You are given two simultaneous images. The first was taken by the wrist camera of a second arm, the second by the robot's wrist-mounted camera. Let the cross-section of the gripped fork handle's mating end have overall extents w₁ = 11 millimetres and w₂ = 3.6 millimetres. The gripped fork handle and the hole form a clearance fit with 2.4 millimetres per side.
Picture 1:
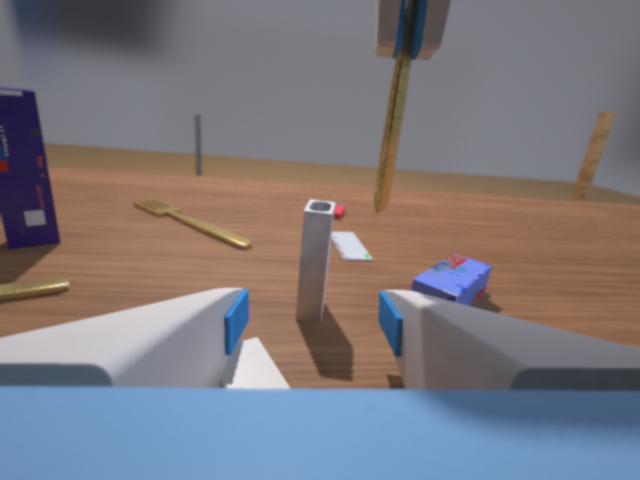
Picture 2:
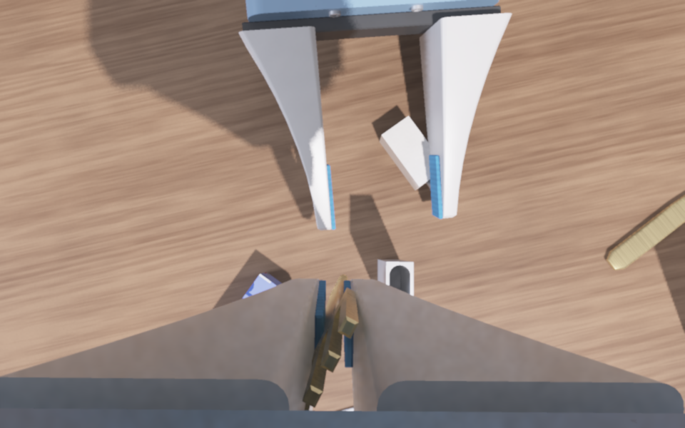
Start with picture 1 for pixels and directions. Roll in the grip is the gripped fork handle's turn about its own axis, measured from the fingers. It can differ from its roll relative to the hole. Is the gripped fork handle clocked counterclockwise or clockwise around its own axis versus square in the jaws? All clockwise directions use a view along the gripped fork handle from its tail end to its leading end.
Clockwise

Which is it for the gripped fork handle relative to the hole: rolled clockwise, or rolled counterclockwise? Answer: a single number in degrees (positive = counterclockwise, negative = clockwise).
-27

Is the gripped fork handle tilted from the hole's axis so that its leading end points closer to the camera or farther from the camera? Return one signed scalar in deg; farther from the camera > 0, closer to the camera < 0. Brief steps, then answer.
If it were straight, the gripped fork handle would be seen about 75° from end-on
It's seen about 77° from end-on
Its tail end leans 77 - 75 = 2° farther from the camera, so its leading end points closer to the camera
=> -2
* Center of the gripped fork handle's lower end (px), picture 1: (379, 211)
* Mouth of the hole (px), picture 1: (320, 206)
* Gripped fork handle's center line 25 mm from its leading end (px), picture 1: (389, 148)
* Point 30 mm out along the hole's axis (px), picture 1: (327, 130)
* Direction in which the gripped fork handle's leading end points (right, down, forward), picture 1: [-0.10, 0.94, 0.32]
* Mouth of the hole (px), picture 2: (399, 285)
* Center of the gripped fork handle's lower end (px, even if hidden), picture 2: (339, 286)
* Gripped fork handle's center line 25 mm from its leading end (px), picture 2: (337, 293)
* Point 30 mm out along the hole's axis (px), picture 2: (409, 291)
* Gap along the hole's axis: 0.5 mm
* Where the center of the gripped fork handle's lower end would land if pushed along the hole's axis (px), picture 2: (339, 286)
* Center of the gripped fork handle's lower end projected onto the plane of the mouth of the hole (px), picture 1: (379, 212)
